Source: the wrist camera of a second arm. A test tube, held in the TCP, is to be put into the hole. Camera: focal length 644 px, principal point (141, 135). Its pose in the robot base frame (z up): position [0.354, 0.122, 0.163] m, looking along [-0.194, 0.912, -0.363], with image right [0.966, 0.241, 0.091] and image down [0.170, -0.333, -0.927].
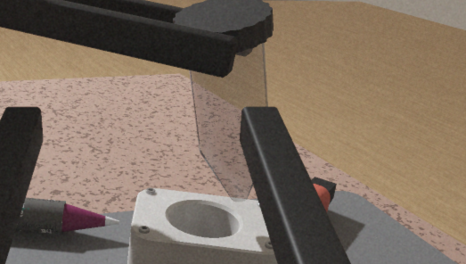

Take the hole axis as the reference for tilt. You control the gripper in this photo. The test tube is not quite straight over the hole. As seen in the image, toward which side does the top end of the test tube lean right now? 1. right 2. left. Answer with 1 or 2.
2
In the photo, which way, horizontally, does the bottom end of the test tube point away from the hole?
Right
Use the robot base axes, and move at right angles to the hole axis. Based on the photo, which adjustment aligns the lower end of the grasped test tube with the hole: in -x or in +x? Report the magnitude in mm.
-x, 12.9 mm
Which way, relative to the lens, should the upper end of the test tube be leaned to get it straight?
Away from the lens
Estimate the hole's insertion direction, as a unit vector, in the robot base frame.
[0.00, 0.00, -1.00]
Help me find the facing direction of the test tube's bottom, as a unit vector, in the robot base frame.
[0.20, 0.20, -0.96]
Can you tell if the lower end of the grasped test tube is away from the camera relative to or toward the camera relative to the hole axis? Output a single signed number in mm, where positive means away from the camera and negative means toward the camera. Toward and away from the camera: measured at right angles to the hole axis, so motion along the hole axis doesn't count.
-0.6
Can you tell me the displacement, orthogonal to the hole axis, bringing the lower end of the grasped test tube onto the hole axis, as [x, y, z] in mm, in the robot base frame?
[-12.9, -0.2, 0.0]
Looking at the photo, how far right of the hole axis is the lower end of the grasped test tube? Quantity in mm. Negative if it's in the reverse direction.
12.9
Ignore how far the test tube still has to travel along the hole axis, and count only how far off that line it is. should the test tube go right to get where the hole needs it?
no
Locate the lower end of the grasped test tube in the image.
(239, 197)
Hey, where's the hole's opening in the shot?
(204, 217)
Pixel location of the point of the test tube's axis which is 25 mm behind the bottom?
(234, 144)
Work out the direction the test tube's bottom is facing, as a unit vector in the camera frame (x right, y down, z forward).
[0.15, 0.86, 0.49]
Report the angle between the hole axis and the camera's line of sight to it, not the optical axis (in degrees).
62°
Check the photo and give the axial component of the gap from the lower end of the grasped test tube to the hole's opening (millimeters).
12.2 mm
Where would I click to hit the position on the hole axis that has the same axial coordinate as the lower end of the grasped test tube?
(207, 191)
